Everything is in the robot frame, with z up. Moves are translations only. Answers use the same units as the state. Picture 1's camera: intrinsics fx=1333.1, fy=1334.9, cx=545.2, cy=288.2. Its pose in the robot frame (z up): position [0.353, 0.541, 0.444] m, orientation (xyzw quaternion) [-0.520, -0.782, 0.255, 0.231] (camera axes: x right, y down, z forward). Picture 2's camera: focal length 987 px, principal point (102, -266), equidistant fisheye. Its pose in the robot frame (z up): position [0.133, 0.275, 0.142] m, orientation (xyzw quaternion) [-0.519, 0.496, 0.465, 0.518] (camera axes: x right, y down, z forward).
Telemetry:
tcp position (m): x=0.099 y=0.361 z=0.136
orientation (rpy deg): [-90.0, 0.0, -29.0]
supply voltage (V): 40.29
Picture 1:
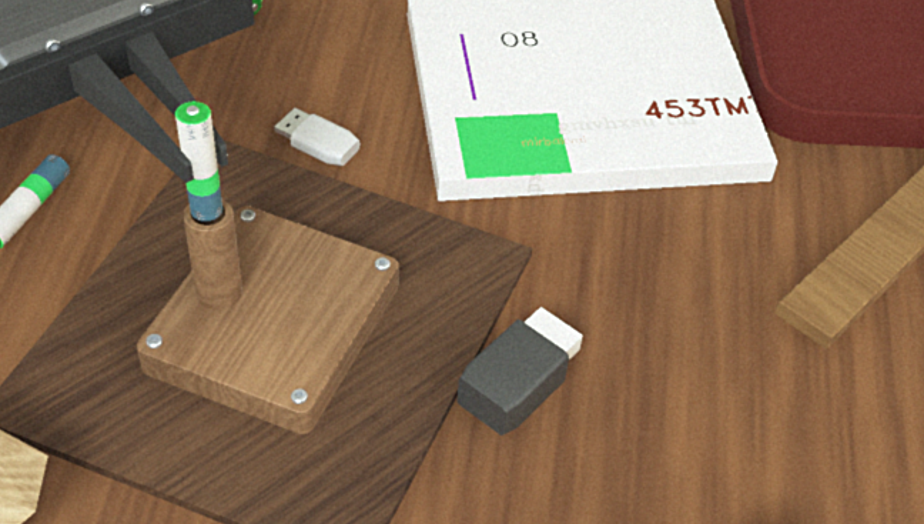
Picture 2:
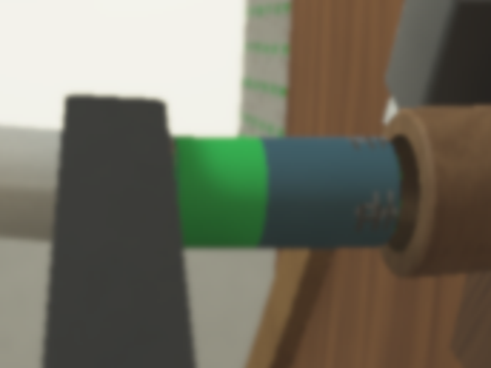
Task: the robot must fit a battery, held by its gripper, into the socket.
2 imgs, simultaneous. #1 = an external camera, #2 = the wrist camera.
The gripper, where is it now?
x=0.099 y=0.361 z=0.136

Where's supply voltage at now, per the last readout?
40.29 V

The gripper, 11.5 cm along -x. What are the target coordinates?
x=-0.016 y=0.361 z=0.136
